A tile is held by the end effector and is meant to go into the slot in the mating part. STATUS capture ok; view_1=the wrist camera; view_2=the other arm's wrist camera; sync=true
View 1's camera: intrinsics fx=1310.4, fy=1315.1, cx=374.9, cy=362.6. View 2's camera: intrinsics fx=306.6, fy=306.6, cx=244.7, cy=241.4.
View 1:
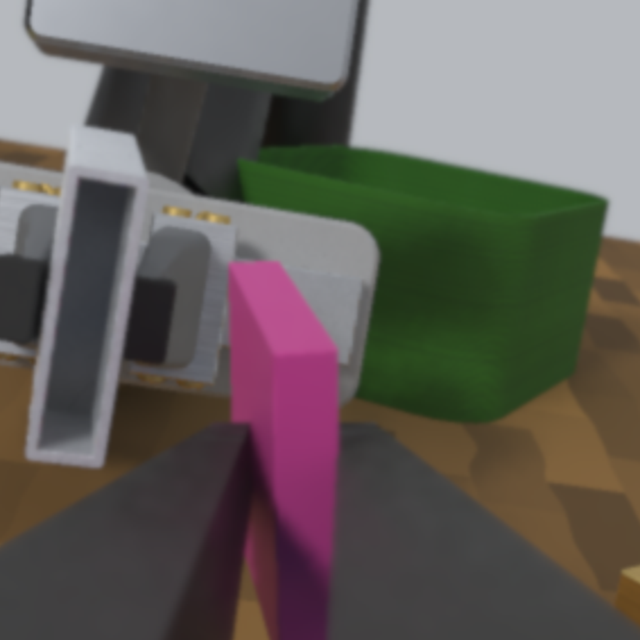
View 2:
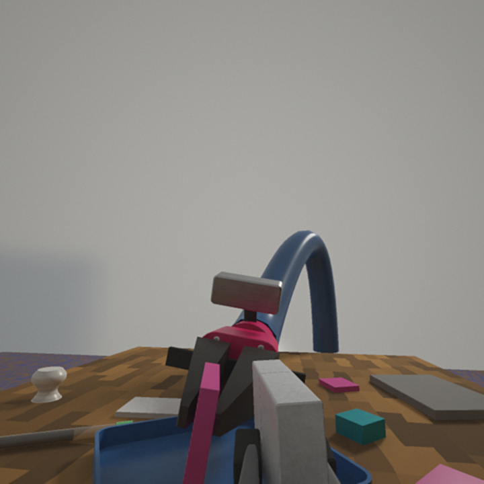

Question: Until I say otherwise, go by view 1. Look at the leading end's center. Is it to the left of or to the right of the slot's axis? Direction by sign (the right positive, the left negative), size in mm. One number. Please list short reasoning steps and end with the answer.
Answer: Leading end at (256, 392), slot at (86, 321)
Gap along the axis ≈ 0.2 mm
Pushed straight in, it lands at (255, 391)
Its miss has a component of 148.9 px to the right
Scale that way ≈ 7.54 px/mm
Offset = 148.9 / 7.54 = 19.7 mm
=> 19.7
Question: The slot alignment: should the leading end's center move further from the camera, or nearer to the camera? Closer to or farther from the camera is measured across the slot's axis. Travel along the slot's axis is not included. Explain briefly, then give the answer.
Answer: View 1: leading end at (256, 392), slot at (86, 321)
View 2: leading end at (199, 446), slot at (269, 421)
Let g be the gap along the axis, d the offset away from view 1's camera, and s the offset to the right in view 1
s ≈ 19.7 mm
In view 1 it looks 9.8 mm out along the axis: 0.25 g + 0.94 d - 0.21 s = 9.8
In view 2 it looks 2.8 mm out along the axis: 0.37 g - 0.67 d + 0.64 s = 2.8
Solving: g = 0.2 mm, d = 14.8 mm
=> Nearer
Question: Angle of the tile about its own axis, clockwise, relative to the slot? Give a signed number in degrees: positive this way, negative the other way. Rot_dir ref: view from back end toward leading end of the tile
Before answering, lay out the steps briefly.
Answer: Across its leading end, its midline runs from (231, 393) to (280, 390)
Matched to the slot, that would run from (231, 388) to (280, 395)
So it's rolled about 12° anticlockwise
=> -12
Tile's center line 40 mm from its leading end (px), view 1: (302, 504)
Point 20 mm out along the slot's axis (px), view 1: (86, 365)
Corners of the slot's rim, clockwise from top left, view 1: (78, 177), (137, 187), (93, 457), (37, 450)
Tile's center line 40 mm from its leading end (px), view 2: (204, 405)
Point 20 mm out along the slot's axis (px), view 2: (261, 402)
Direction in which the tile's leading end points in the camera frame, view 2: [0.09, -0.18, -0.98]
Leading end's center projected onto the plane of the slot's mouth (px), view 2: (199, 446)
